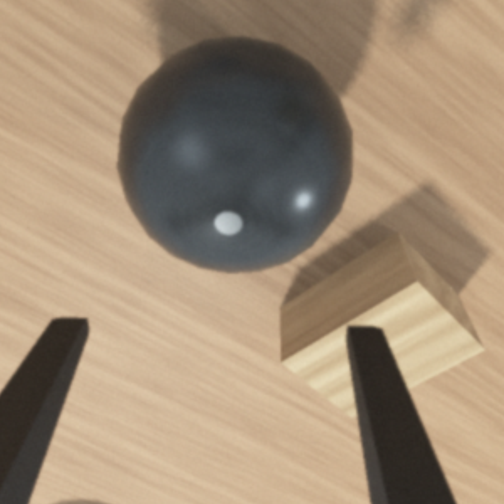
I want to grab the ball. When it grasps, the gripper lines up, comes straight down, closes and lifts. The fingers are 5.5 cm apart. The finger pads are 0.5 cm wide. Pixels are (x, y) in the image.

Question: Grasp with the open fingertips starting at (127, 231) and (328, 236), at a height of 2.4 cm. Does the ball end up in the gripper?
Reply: No
